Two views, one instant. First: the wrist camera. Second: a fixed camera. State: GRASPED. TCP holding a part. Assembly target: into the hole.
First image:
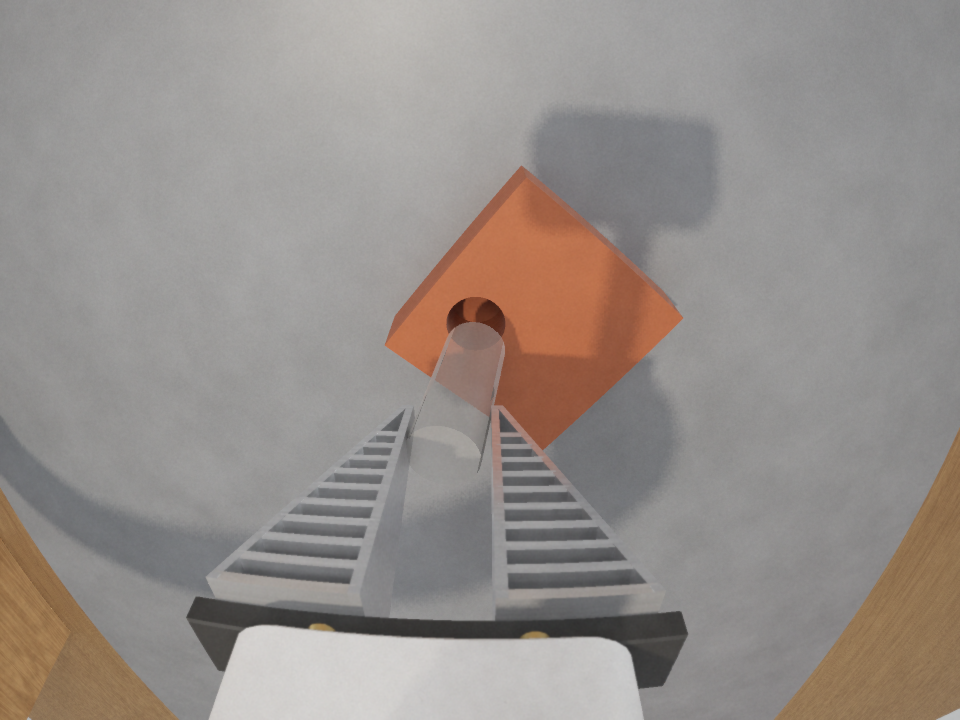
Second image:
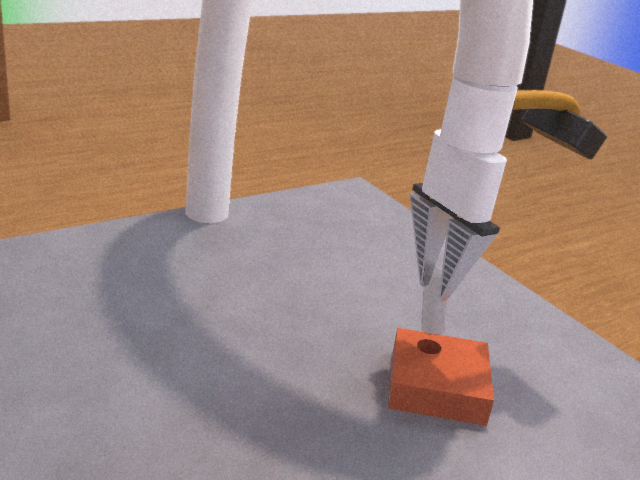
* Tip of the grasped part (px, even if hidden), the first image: [475, 347]
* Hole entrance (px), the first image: [475, 324]
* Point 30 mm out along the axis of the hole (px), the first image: [474, 365]
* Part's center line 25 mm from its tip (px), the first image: [462, 389]
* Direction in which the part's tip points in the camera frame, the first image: [0.15, -0.53, 0.84]
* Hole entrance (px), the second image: [429, 346]
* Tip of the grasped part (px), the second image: [433, 329]
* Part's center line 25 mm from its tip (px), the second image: [434, 303]
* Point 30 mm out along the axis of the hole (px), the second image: [435, 317]
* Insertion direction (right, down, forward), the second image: [-0.11, 0.87, 0.47]
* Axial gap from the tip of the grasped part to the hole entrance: 18 mm
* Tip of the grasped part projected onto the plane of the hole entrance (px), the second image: [429, 346]
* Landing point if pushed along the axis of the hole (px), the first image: [476, 324]
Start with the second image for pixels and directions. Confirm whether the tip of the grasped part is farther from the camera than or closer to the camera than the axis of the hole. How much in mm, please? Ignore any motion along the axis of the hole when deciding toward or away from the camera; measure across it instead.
0 mm
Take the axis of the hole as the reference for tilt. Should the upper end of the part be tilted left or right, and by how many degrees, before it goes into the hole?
Right, 7.8 degrees
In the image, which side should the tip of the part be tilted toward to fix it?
Left
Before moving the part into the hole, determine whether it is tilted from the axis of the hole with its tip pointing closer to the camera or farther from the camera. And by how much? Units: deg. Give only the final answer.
3.4 degrees closer
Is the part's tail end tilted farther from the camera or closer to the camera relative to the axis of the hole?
Farther
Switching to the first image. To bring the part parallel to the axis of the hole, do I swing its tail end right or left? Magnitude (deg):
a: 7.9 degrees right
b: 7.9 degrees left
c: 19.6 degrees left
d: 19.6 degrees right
a
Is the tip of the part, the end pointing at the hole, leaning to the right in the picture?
Yes
